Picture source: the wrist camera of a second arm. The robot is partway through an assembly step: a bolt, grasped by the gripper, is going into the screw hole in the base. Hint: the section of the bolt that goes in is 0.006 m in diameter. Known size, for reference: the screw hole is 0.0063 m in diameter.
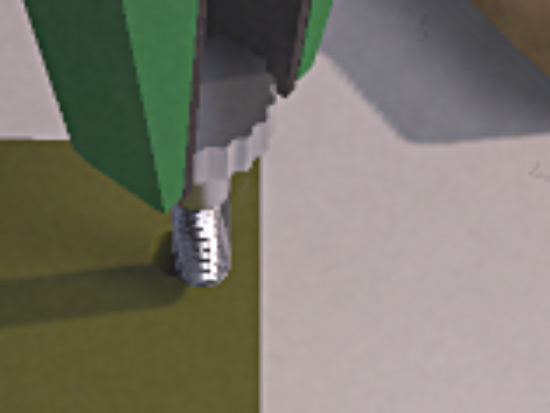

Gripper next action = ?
Tilt the bolt's upper end 3 degrees to the right, pivoting on its tip. Shift the bolt 2.7 mm to the left and 3.2 mm further from the camera. Then guide it straight in.
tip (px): (202, 266)
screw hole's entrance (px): (178, 253)
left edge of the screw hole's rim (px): (150, 251)
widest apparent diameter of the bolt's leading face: 54 px
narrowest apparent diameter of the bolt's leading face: 43 px
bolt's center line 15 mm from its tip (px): (199, 178)
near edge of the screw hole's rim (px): (177, 276)
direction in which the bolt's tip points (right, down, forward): [0.01, 0.50, 0.86]
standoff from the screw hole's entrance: 2.4 mm
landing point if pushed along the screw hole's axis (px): (201, 278)
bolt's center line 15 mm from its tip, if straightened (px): (208, 183)
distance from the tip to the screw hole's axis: 4.1 mm
